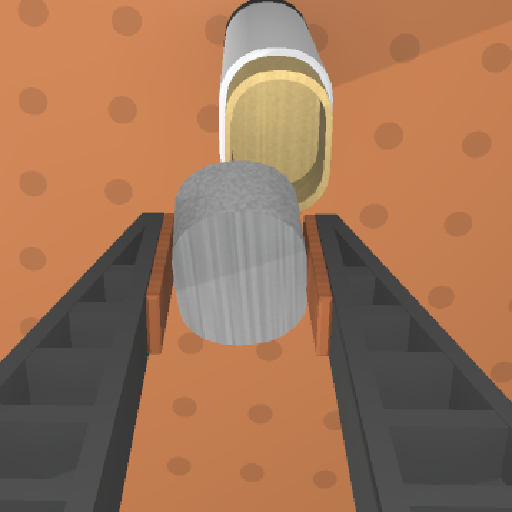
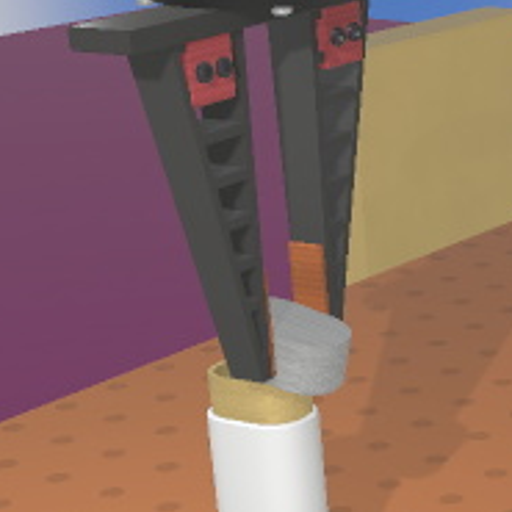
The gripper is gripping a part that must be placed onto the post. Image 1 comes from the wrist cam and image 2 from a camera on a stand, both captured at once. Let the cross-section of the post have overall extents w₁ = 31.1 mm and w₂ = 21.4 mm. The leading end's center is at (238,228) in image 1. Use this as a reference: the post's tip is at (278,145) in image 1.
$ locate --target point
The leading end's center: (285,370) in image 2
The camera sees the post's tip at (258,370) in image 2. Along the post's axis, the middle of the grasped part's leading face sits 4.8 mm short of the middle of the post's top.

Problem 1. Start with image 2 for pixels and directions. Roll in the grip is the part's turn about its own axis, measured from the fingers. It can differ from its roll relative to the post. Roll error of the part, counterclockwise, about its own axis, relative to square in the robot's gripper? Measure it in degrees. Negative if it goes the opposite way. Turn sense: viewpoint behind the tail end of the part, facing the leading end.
4

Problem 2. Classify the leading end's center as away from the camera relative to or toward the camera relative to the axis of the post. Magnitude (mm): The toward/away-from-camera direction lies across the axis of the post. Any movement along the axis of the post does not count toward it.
toward, 16.2 mm

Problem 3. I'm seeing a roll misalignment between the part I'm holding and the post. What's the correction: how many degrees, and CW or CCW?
4° CW

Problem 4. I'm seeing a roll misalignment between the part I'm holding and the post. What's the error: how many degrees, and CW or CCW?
4° CCW

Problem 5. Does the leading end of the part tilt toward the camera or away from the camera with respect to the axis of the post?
away
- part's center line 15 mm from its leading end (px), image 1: (240,280)
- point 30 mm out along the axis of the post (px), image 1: (286,208)
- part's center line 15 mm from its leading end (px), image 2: (293,323)
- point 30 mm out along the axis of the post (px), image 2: (248,273)
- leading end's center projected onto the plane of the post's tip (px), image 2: (287,385)
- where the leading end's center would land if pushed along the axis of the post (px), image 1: (238,217)

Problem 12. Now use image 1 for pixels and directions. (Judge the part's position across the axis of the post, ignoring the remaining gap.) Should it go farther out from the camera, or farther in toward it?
Farther in toward the camera, 15.6 mm.

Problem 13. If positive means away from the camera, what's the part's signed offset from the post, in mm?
+15.6 mm

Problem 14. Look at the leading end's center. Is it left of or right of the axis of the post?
left

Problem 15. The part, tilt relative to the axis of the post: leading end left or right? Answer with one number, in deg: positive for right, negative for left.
-1
